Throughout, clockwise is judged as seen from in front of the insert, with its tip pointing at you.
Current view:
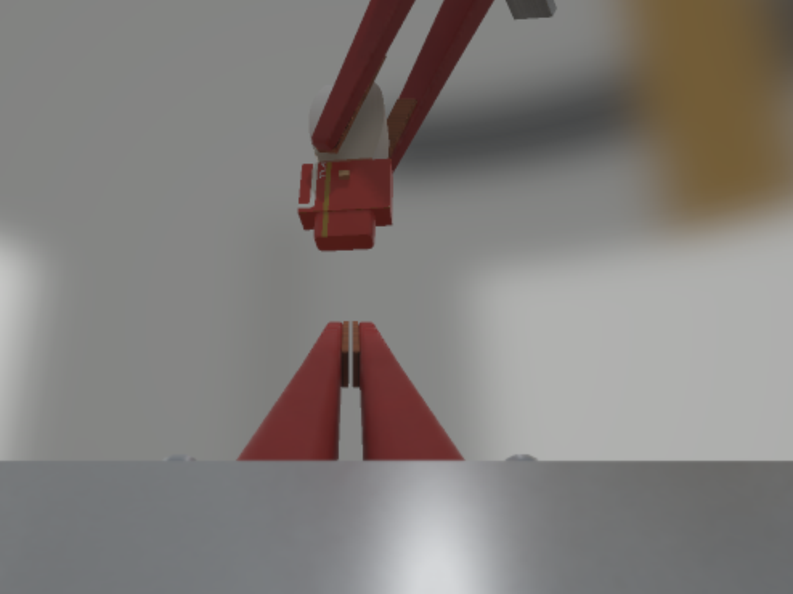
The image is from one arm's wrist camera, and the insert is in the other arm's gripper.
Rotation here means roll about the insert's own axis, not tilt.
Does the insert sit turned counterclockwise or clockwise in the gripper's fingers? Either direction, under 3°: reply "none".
Clockwise
